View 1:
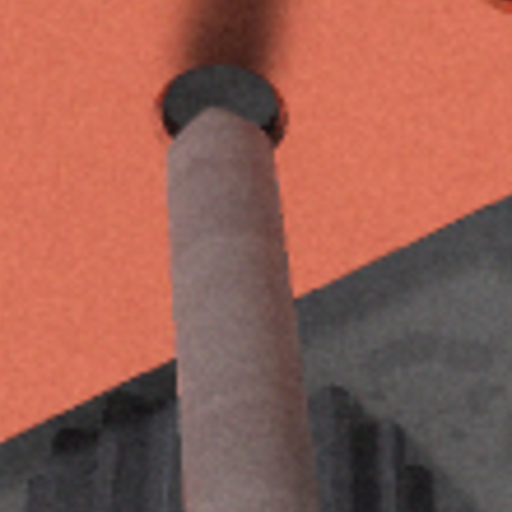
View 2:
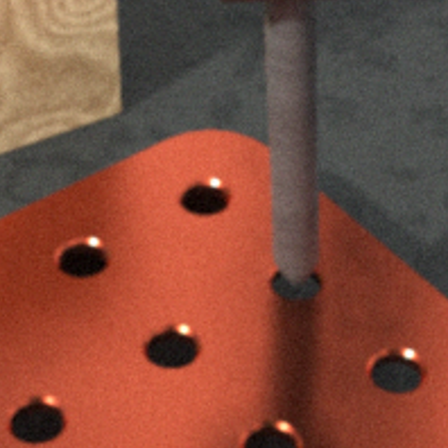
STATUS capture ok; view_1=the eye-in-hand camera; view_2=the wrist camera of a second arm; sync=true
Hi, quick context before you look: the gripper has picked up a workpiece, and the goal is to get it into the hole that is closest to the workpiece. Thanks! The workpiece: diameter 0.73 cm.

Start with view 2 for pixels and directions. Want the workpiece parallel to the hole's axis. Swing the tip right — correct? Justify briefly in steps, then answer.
Tip at [297, 279]
30 mm back along its center line: [293, 123]
If it were straight, that would be at [304, 133]
The difference has a component of 12.3 px left
At about 6.82 px/mm, that's 12.3 / 6.82 = 1.8 mm
Its back end leans asin(1.8 / 30) = 3° that way, so its tip points right
Answer: no
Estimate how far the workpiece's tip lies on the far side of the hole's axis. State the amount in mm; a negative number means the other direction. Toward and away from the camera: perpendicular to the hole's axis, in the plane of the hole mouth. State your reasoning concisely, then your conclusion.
View 2: tip at [297, 279], hole at [296, 279]
View 1: tip at [215, 122], hole at [219, 118]
Let g be the gap along the axis, d the offset away from view 2's camera, and s the offset to the right in view 2
s ≈ 0.1 mm
In view 2 it looks 0.0 mm out along the axis: 0.71 g + 0.7 d = 0.0
In view 1 it looks -0.2 mm across the axis (right is positive): 1.0 d - 0.1 s = -0.2
Solving: g = 0.2 mm, d = -0.2 mm
Answer: -0.2
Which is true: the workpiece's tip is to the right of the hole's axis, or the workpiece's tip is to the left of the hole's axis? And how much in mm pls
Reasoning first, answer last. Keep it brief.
Tip at [297, 279], hole at [296, 279]
Gap along the axis ≈ 0.3 mm
Pushed straight in, it lands at [297, 280]
Its miss has a component of 0.9 px right
Scale that way ≈ 6.31 px/mm
Offset = 0.9 / 6.31 = 0.1 mm
Answer: right, 0.1 mm
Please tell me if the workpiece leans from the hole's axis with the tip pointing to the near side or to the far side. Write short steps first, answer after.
Tip at [297, 279]
30 mm back along its center line: [293, 123]
If it were straight, that would be at [304, 133]
The difference has a component of 10.8 px to the far side
At about 4.38 px/mm, that's 10.8 / 4.38 = 2.5 mm
Its back end leans asin(2.5 / 30) = 5° that way, so its tip points to the near side
Answer: near side
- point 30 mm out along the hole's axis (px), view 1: [203, 463]
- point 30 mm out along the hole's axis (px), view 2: [303, 134]
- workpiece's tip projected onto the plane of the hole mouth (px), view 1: [215, 119]
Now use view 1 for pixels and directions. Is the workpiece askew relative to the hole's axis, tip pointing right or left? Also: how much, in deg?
left, 5 deg
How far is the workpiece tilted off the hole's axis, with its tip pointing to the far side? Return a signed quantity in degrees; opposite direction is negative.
+3
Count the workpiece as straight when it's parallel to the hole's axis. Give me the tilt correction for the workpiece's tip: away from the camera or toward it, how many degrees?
Toward the camera, 3°
